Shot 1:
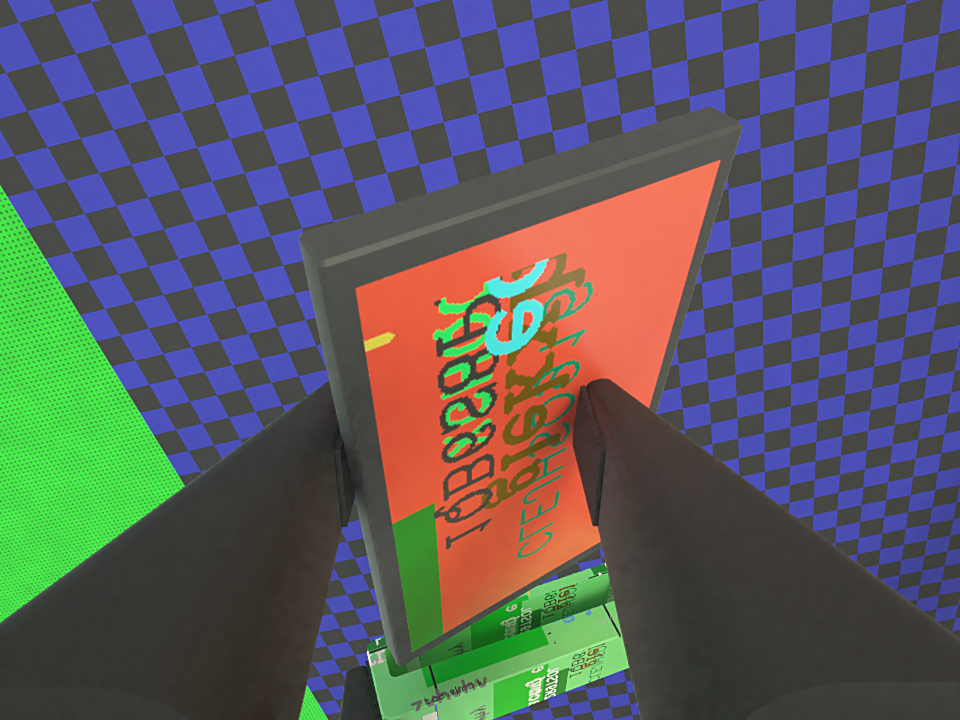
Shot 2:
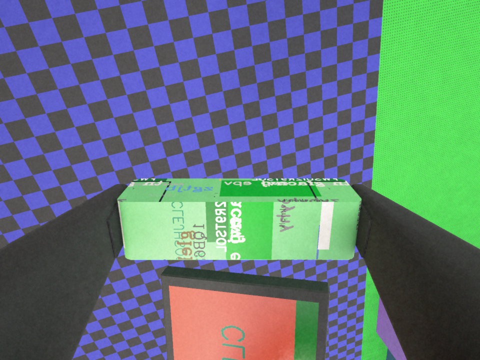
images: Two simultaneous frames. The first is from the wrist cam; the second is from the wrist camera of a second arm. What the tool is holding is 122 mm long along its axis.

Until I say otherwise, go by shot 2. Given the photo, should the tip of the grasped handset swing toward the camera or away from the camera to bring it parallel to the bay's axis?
Toward
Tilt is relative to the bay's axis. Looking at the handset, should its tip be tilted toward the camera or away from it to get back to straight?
toward
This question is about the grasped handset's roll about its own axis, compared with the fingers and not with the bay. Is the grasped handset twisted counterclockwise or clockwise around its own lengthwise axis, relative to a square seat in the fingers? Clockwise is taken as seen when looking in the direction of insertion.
Counterclockwise
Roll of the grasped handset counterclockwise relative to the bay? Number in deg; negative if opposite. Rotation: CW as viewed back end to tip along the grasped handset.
12
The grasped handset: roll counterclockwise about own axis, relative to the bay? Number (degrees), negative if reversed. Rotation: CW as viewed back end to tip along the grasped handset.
12
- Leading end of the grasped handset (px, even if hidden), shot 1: (509, 586)
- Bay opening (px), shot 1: (508, 621)
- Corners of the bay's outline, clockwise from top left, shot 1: (383, 648), (612, 571), (627, 596), (390, 678)
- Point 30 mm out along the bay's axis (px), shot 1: (510, 560)
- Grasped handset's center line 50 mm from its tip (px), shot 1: (519, 476)
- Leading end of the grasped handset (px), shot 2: (242, 277)
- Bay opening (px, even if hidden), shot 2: (242, 239)
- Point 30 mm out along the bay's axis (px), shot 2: (242, 301)
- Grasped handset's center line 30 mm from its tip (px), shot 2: (242, 339)
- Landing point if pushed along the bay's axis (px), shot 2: (242, 239)
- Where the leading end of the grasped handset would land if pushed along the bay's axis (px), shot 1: (508, 621)
